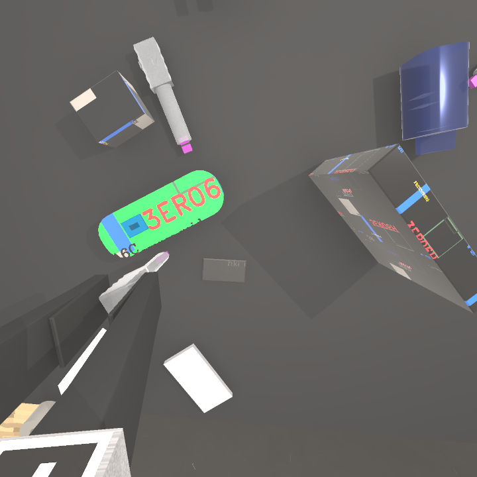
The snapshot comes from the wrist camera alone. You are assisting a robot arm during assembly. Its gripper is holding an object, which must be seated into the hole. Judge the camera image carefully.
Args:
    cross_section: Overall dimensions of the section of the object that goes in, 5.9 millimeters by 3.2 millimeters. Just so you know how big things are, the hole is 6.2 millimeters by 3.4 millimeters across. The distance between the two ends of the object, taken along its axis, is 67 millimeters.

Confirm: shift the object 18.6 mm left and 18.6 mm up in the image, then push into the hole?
Yes. It's already straight, so go ahead.
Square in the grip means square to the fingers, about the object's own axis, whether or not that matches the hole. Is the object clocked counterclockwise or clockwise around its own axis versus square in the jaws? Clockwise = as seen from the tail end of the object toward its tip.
Counterclockwise
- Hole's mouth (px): (134, 226)
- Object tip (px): (164, 254)
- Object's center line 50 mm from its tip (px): (134, 283)
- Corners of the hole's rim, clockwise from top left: (128, 226), (137, 221), (139, 226), (131, 230)
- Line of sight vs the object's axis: 22°
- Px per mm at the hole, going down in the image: 1.5
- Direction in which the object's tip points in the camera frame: [-0.02, -0.20, 0.98]
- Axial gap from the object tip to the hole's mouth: 2.2 mm
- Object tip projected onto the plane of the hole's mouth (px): (165, 253)
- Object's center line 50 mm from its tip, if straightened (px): (138, 284)
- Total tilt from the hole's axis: 2°
